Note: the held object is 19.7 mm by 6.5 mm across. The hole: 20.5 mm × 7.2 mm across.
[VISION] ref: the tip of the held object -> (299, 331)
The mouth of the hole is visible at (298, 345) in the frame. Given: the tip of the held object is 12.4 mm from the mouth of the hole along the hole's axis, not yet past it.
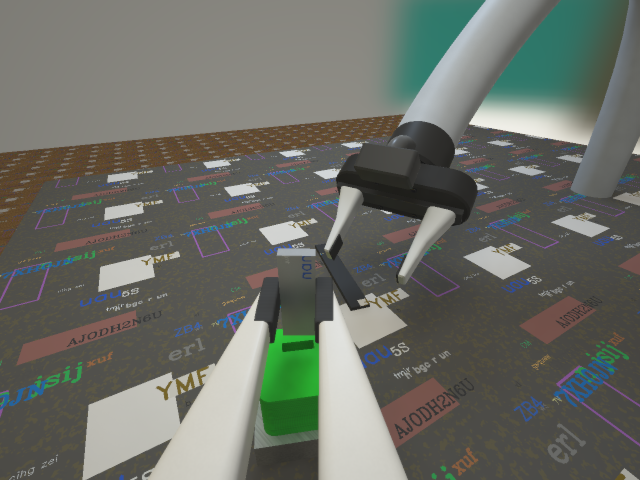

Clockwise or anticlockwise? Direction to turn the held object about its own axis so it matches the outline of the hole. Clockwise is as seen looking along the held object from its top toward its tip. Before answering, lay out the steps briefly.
Across its tip, its midline runs from (283, 331) to (315, 331)
Matched to the hole, that would run from (283, 333) to (315, 329)
So it's rolled about 8° clockwise
=> anticlockwise

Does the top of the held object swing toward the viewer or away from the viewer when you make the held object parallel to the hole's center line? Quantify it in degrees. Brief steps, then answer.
If it were straight, the held object would be seen about 44° from end-on
It's seen about 41° from end-on
Its top leans 44 - 41 = 3° toward the viewer, so its tip points away from the viewer
=> away, 3°
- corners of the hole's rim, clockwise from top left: (281, 343), (313, 339), (314, 348), (282, 352)
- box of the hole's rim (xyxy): [281, 339, 314, 352]
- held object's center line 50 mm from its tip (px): (297, 267)
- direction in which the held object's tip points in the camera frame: [-0.01, 0.84, 0.54]
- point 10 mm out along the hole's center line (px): (297, 334)
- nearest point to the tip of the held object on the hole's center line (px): (297, 331)
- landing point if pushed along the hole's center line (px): (300, 345)
